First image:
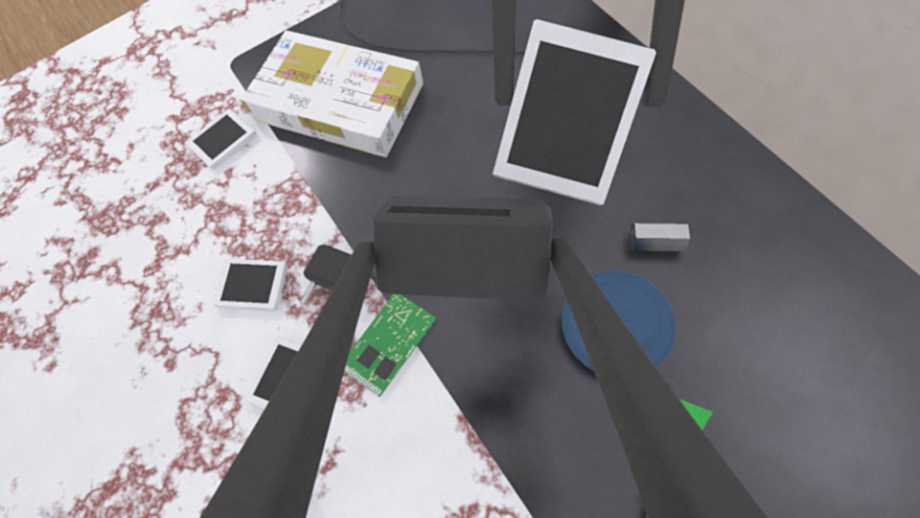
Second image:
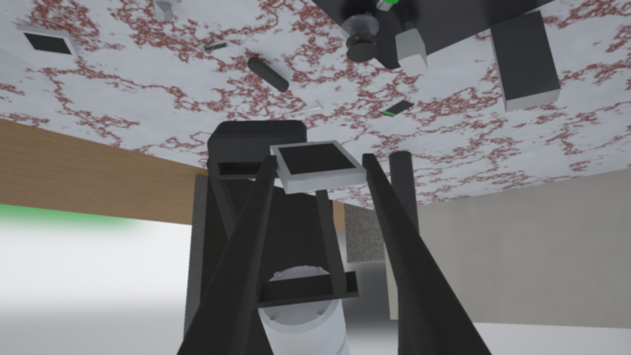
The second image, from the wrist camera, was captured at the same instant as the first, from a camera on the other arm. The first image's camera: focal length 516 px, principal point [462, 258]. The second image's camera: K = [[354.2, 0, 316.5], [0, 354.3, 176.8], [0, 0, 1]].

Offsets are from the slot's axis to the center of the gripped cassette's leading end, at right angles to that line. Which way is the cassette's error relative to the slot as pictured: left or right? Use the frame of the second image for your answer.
Right
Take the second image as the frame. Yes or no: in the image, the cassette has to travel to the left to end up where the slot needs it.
Yes
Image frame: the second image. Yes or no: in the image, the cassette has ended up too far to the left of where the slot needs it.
No
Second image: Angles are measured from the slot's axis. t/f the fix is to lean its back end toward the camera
false
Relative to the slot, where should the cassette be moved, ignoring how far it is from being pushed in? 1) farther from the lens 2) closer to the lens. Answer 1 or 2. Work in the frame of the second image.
1
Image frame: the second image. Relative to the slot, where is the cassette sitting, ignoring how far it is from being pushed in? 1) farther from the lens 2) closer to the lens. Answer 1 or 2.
2
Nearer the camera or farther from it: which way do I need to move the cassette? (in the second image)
Farther from it.
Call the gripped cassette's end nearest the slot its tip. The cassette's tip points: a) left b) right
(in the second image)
a
